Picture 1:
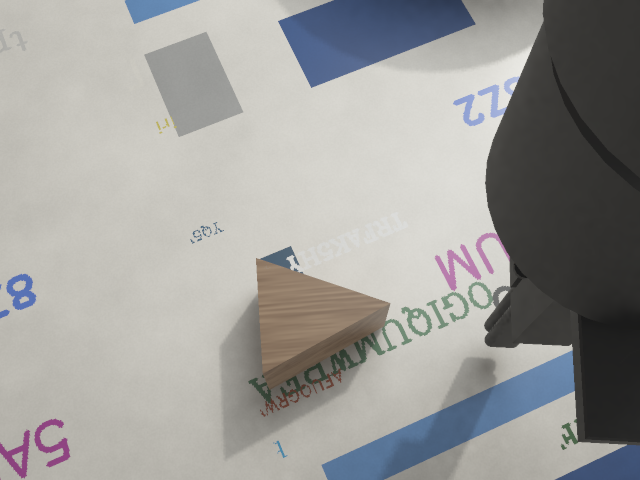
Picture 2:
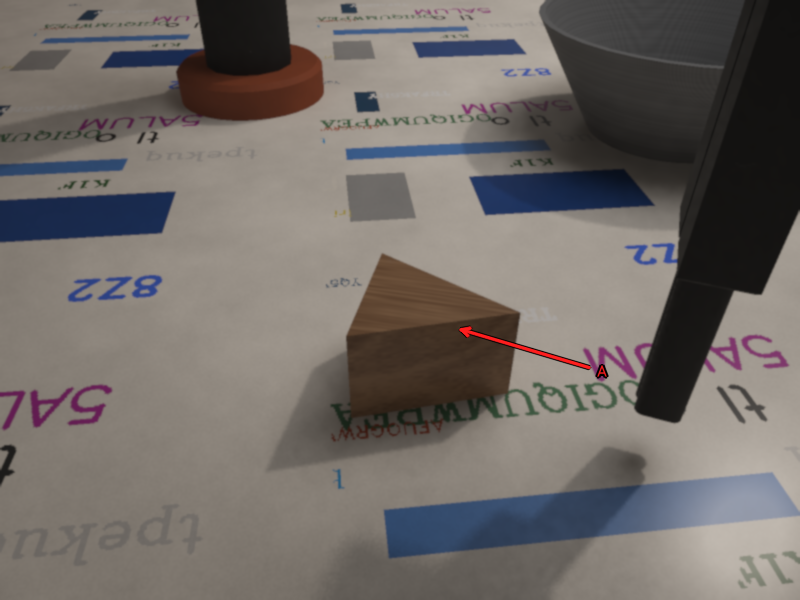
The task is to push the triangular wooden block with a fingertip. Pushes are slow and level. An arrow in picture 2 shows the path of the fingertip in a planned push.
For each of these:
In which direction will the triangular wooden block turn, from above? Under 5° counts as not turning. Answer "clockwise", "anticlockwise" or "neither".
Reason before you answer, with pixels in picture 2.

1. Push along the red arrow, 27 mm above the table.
Center of mass: (414, 340)
Path: (589, 367) to (461, 329)
The line of the push goes through the center of mass.
The fingertip meets that side 53° from head-on, so it slides along it, and the force ends up right of the center of mass.
That turns it counterclockwise.
Answer: anticlockwise
